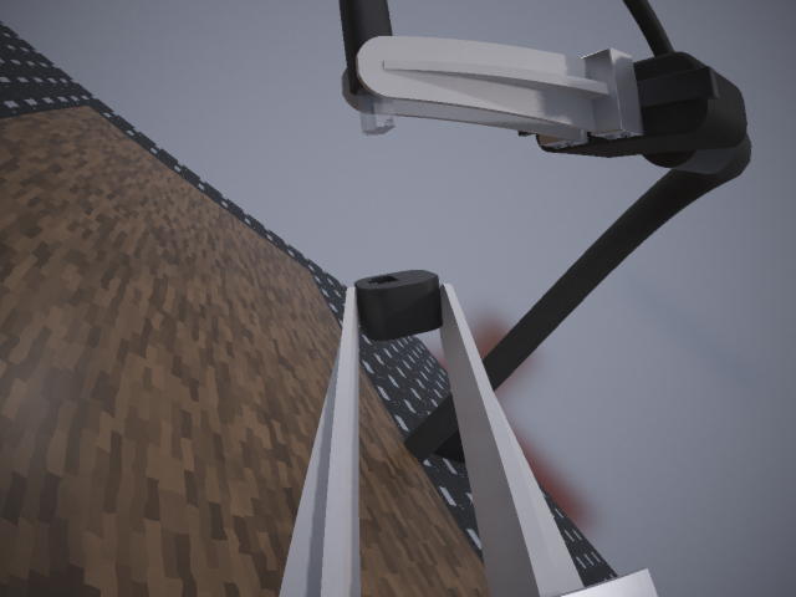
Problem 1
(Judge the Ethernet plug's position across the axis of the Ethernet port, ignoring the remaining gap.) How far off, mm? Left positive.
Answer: -5.0 mm

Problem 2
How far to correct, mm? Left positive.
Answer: 5.0 mm

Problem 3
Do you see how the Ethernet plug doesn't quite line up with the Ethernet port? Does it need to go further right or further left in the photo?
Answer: It needs to go further left.
